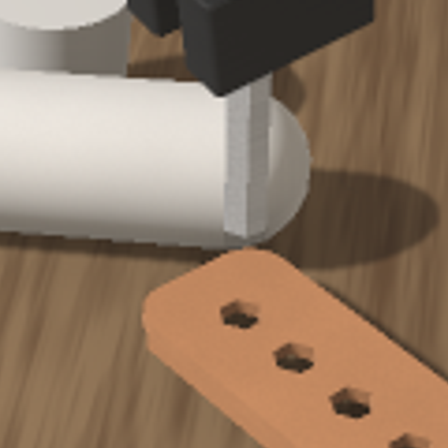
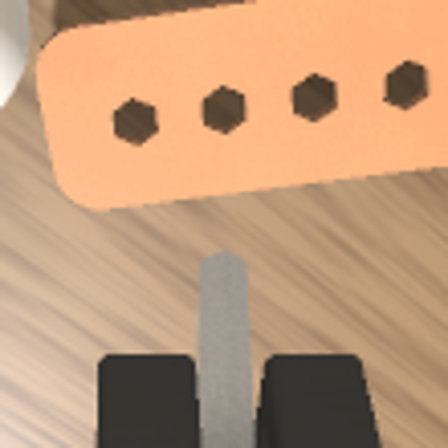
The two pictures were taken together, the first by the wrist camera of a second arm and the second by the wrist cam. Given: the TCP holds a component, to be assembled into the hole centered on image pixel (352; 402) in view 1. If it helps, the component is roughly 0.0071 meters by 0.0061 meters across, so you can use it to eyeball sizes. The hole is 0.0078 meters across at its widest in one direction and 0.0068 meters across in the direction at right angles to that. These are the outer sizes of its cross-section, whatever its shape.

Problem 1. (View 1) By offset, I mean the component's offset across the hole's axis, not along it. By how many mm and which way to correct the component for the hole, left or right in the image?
19.4 mm right

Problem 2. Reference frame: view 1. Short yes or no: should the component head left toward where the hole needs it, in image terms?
No

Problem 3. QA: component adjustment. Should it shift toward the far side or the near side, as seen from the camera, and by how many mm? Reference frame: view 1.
Near side, 3.9 mm

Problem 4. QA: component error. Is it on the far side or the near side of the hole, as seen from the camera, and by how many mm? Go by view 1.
Far side, 3.9 mm

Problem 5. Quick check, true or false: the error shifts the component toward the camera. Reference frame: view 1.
False

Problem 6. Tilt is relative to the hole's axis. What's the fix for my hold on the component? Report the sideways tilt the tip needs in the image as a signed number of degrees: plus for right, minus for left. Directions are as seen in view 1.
-2°

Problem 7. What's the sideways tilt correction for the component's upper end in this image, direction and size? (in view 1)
Right, 2°

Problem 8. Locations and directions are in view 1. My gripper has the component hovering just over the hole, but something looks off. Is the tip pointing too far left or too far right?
Too far right.

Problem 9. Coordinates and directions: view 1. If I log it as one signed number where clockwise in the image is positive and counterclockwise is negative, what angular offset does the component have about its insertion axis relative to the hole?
9°
